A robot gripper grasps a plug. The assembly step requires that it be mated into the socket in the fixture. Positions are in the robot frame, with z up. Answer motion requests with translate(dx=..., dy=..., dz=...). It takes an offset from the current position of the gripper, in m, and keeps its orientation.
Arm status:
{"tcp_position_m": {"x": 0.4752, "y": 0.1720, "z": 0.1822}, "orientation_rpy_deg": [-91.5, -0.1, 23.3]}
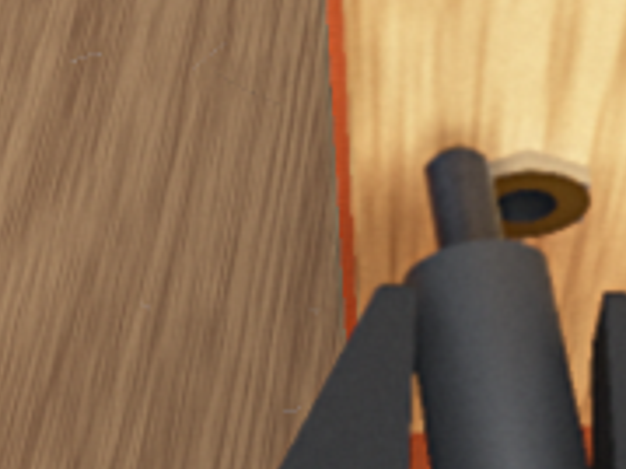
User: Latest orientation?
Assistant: [-91.5, -0.1, 23.3]
